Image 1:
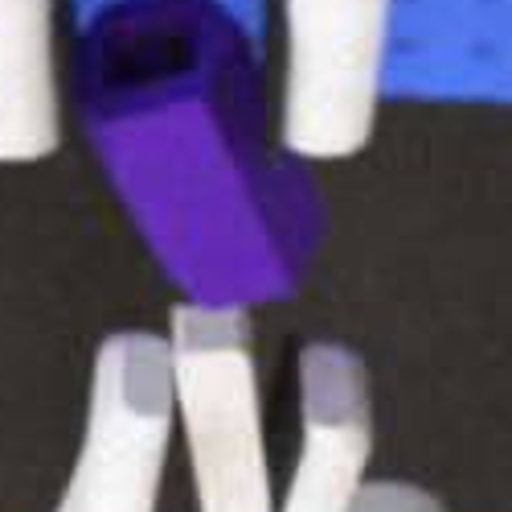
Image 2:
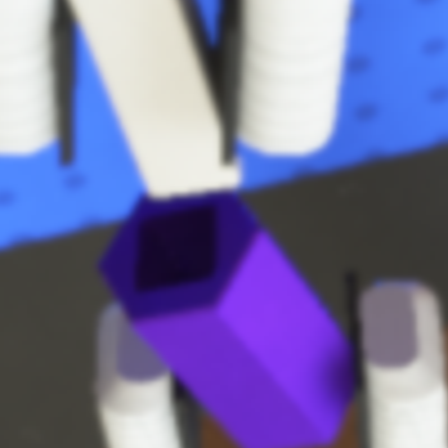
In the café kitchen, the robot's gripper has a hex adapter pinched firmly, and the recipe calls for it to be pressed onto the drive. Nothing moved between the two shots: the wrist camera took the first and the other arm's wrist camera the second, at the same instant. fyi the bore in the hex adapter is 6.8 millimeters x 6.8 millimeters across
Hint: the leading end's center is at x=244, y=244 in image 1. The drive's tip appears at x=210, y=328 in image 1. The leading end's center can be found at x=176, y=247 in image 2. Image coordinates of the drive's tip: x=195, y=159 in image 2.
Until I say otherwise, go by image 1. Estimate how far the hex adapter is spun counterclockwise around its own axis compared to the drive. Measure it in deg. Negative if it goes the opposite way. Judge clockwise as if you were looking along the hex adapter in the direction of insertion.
+3
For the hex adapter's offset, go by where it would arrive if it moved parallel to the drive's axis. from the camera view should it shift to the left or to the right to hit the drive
to the left
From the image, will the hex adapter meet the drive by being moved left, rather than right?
Yes
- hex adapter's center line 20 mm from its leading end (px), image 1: x=163, y=78
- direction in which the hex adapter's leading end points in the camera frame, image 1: [0.32, 0.65, 0.69]
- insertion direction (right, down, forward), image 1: [0.12, 0.68, 0.72]
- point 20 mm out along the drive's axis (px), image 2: x=249, y=303
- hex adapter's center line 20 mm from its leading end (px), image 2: x=276, y=366
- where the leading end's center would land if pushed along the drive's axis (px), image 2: x=142, y=165
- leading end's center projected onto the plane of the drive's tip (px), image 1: x=255, y=324
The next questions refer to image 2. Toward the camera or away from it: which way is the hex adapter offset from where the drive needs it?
Away
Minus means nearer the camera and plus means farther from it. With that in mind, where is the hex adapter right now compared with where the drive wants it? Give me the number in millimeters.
+1 mm
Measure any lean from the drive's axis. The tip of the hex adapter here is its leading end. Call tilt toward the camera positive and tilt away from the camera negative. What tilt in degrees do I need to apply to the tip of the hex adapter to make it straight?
+4°
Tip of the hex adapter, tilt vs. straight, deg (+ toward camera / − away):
-4°
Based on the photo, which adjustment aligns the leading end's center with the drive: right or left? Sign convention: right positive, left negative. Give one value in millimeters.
+4
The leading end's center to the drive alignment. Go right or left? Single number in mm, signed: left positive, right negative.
-4
